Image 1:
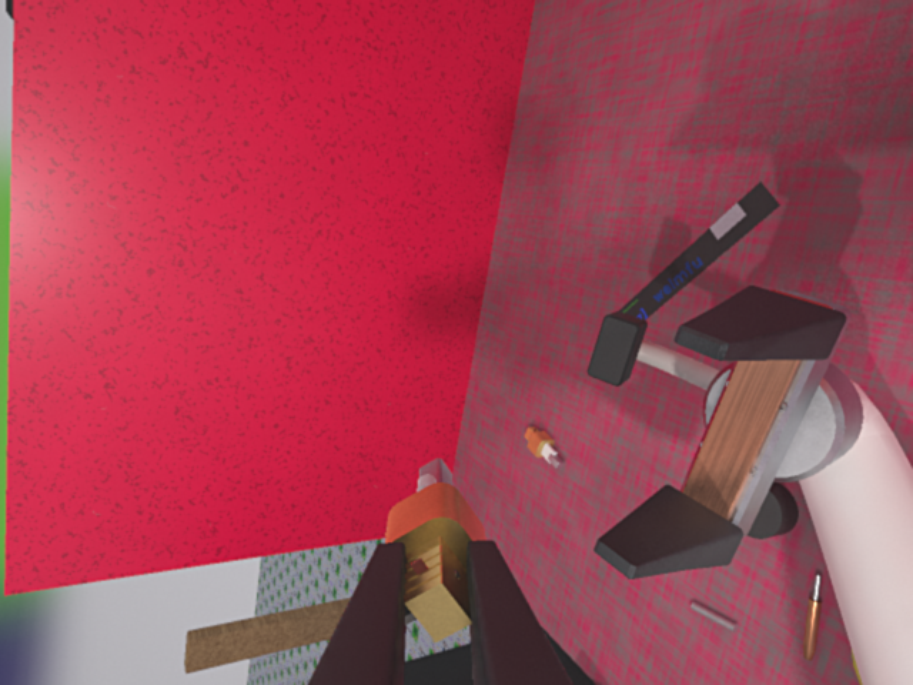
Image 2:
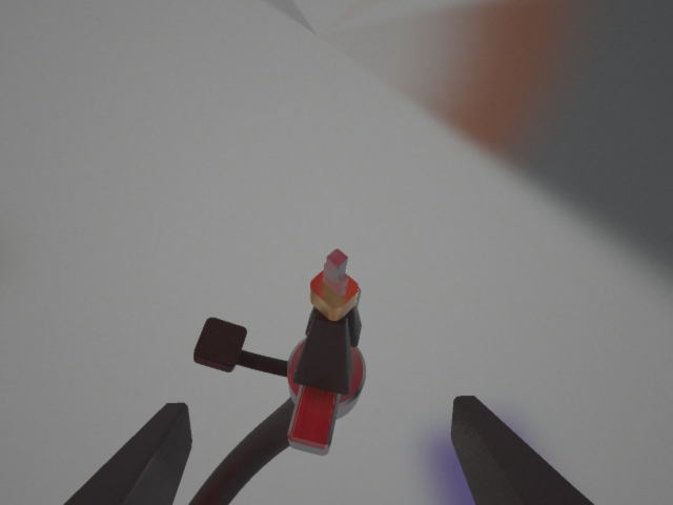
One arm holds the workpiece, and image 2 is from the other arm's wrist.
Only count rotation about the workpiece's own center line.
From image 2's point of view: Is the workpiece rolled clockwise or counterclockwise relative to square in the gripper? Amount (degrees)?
32° clockwise
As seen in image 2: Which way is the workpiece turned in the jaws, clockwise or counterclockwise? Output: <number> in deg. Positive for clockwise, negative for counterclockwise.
32
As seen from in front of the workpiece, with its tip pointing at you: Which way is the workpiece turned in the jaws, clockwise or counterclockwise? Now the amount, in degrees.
32° clockwise
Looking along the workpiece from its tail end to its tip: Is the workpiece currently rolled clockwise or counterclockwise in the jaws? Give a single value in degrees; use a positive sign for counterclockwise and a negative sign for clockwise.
32
